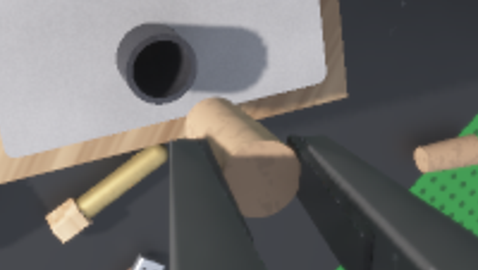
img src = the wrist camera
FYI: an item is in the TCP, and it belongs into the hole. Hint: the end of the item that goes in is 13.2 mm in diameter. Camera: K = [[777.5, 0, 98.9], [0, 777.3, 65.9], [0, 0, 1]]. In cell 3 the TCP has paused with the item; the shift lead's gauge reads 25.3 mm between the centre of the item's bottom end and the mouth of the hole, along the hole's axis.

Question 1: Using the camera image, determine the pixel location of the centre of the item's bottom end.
(213, 124)
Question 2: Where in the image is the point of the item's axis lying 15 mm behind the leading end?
(238, 153)
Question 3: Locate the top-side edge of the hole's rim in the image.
(162, 40)
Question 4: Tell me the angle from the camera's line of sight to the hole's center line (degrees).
22
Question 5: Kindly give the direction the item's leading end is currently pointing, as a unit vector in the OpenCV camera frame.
[-0.17, -0.28, 0.95]
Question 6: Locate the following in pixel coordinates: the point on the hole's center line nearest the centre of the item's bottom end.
(194, 106)
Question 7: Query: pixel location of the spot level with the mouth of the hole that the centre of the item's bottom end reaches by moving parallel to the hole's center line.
(178, 86)
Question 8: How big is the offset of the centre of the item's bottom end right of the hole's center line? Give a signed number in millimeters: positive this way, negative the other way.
4.0
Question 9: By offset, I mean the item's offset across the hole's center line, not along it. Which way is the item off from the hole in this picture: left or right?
right
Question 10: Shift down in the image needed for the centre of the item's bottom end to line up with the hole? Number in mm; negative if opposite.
-4.2
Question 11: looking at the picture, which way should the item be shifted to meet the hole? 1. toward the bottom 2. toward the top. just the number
2
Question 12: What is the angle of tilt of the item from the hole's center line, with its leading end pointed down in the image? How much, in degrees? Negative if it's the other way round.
0
